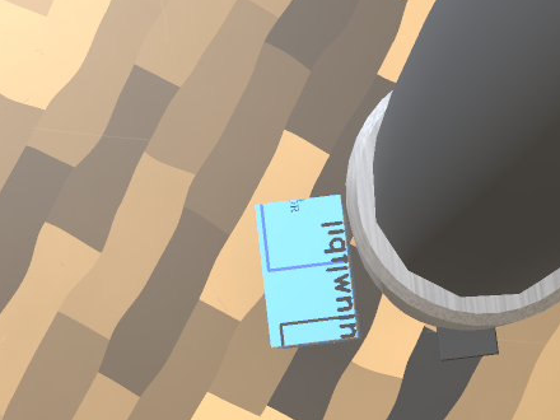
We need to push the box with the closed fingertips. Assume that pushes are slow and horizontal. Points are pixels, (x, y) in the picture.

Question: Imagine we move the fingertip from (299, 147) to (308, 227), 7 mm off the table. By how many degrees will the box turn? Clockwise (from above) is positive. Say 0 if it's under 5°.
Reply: 0
